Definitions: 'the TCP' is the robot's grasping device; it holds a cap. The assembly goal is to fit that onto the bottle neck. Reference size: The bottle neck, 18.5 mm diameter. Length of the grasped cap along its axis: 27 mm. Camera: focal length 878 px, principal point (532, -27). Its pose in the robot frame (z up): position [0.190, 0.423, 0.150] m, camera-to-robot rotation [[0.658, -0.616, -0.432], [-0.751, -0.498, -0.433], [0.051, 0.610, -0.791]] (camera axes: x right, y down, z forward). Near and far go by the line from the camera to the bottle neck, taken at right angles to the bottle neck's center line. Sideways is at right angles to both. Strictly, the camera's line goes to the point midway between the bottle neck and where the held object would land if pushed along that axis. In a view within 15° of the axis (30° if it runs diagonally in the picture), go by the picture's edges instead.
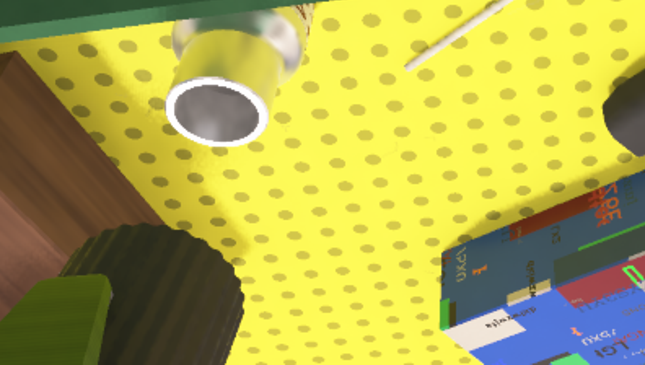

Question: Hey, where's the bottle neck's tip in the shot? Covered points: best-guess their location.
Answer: (216, 114)
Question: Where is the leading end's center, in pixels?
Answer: (154, 295)
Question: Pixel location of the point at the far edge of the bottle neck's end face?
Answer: (206, 146)
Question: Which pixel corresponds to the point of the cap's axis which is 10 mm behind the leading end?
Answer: (127, 349)
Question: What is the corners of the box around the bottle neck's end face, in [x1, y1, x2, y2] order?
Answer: [163, 77, 268, 148]
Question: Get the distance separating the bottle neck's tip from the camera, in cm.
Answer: 17.3 cm
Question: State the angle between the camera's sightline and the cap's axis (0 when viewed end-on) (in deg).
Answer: 45
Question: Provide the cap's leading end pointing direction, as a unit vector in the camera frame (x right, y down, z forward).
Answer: [-0.03, -0.37, 0.93]
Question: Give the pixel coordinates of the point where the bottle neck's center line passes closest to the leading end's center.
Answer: (152, 317)
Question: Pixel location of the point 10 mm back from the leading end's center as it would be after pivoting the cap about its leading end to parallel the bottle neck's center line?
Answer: (133, 363)
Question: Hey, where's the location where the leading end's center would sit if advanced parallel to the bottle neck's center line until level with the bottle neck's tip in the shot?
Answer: (220, 92)
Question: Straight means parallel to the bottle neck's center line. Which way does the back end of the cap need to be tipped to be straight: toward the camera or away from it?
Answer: The back end needs to be tipped away from the camera.
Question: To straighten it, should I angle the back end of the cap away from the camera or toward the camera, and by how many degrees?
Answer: Away from the camera, 14 degrees
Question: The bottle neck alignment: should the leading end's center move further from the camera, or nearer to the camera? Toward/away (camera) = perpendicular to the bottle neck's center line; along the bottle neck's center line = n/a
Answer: further
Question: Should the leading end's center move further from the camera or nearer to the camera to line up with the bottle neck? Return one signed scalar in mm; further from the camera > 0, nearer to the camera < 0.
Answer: 5.8
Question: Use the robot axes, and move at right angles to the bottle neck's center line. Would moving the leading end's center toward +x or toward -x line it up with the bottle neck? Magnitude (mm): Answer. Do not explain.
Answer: 5.3 mm -x
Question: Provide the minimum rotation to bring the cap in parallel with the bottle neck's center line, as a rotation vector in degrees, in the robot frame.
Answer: [11, -11, 0]
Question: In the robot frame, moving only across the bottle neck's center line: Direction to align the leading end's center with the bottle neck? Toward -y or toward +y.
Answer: -y
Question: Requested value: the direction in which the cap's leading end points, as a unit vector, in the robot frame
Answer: [-0.19, -0.19, -0.96]
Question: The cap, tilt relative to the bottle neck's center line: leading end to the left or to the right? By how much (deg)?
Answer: 7° right
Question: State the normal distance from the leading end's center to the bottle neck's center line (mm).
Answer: 5.8
